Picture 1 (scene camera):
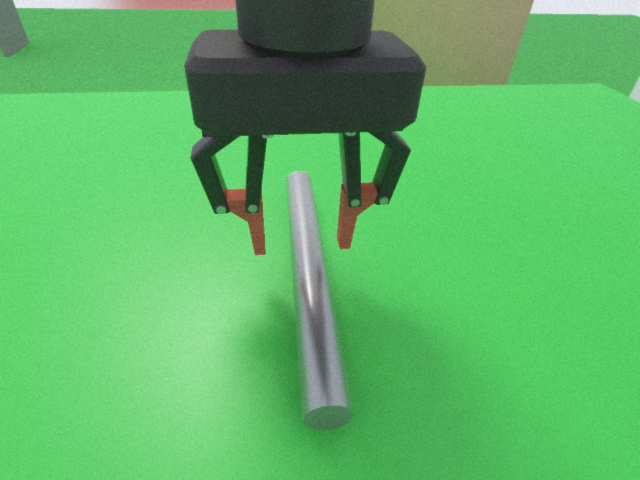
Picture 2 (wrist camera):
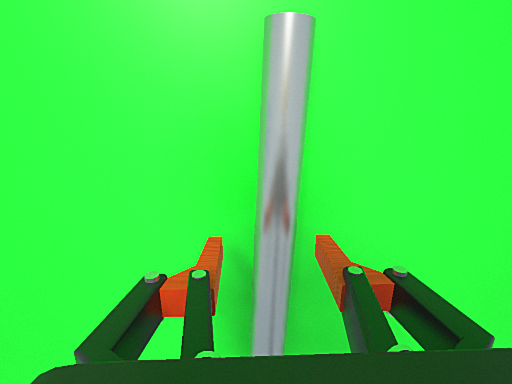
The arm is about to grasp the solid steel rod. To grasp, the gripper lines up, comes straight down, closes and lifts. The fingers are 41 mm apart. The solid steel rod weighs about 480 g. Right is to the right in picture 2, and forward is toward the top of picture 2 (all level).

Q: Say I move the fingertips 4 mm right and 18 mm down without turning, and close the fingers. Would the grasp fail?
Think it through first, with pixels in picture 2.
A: Open fingertips: (232, 229) and (314, 227)
Their height above the table: 8 mm
Way in: clear.
The fingers overlap it by 13 mm from their tips.
Width at the pads: 20 mm
Once gripped, the pads press on it head-on.
Weight: about 480 g
Center of mass: (275, 231), 1 mm horizontally from the middle of where it's gripped
The pads can hold that.
Answer: No

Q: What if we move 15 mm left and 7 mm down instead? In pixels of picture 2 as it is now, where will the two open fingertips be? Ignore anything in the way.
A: (190, 240) and (279, 239)

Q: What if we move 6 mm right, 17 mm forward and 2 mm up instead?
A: (236, 213) and (333, 212)
